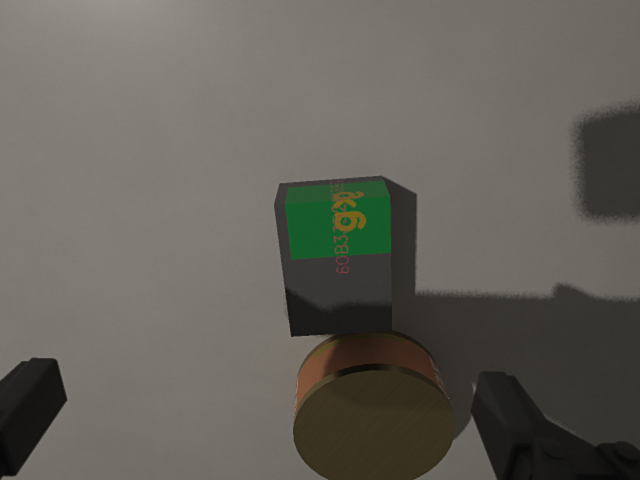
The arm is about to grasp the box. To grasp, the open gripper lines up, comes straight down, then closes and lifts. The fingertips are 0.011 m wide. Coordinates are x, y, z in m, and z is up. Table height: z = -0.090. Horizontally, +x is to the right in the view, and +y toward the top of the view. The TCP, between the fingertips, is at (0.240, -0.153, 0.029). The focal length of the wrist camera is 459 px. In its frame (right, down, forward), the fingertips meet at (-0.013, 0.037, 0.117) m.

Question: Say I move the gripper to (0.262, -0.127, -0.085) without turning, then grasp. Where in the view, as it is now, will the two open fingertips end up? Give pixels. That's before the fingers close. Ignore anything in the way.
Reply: (226, 159) and (455, 167)

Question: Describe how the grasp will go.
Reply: A finger catches its edge, and pushes it aside.

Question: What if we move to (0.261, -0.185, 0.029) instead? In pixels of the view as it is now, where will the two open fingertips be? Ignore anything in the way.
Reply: (162, 468) and (529, 478)

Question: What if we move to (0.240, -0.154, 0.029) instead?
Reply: (65, 384) and (473, 396)

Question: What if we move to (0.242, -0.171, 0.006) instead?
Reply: (121, 374) and (450, 384)
